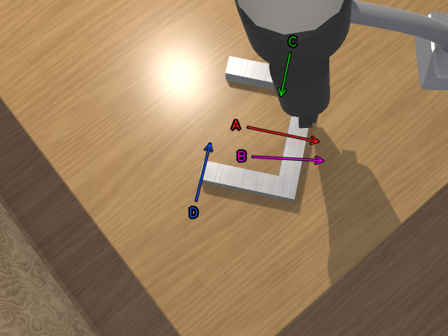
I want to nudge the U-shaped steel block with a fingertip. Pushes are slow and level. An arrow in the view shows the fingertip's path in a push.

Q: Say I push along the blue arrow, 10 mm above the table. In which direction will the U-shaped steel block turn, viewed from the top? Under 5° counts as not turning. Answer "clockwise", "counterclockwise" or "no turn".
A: clockwise
